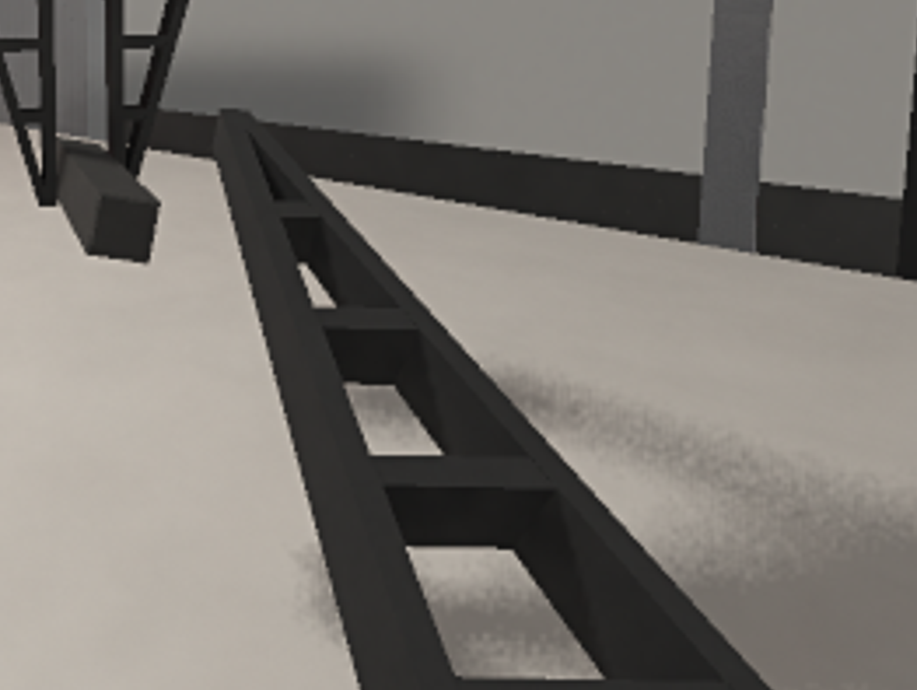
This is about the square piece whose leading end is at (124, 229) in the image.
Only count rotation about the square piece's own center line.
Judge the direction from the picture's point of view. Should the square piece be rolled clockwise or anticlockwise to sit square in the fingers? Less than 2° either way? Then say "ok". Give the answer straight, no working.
Anticlockwise

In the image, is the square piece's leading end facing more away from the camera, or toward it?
Toward
